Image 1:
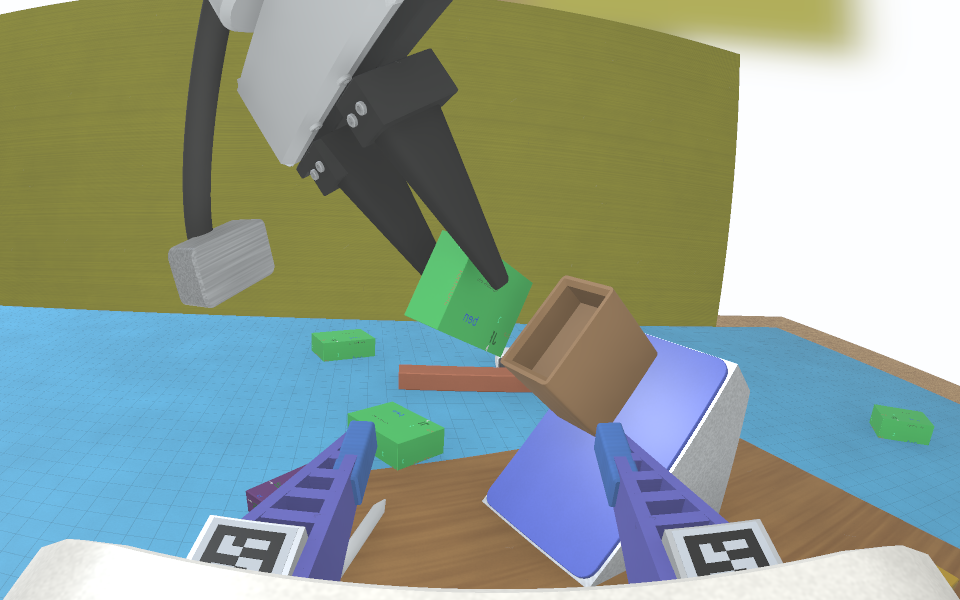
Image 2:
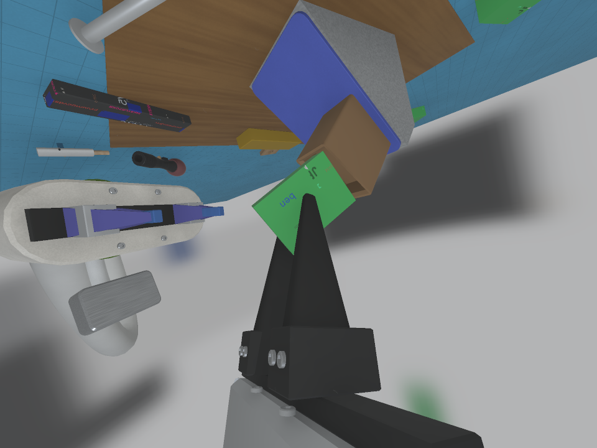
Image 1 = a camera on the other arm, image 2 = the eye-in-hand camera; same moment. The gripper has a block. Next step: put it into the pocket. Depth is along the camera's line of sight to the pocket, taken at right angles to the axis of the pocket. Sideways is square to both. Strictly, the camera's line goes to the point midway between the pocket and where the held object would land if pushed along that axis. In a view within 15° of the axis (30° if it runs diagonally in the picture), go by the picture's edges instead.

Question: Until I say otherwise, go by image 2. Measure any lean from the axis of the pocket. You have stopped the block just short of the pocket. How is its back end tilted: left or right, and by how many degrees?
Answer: Left, 23°
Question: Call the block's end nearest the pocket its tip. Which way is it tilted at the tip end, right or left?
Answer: right
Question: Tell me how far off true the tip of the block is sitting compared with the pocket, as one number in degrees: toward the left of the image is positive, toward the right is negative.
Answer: -23°
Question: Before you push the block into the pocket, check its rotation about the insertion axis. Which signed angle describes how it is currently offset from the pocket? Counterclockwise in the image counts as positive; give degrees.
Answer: +5°
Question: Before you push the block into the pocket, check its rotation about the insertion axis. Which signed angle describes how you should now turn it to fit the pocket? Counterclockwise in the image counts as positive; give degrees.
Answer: -5°
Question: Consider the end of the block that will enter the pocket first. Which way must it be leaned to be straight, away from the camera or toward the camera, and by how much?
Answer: Away from the camera, 12°
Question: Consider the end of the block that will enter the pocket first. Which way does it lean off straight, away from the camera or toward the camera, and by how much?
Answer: Toward the camera, 12°
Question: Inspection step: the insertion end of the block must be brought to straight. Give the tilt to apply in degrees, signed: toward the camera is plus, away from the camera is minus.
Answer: -12°
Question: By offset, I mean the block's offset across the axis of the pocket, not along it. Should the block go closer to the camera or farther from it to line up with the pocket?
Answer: Farther
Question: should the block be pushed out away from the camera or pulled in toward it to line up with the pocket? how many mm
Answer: pushed out away from the camera, 18 mm
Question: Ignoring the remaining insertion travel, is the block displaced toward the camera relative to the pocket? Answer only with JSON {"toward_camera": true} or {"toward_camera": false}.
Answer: {"toward_camera": true}
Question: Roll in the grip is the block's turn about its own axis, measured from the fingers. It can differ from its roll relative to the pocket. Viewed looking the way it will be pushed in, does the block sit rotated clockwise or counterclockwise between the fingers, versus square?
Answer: clockwise
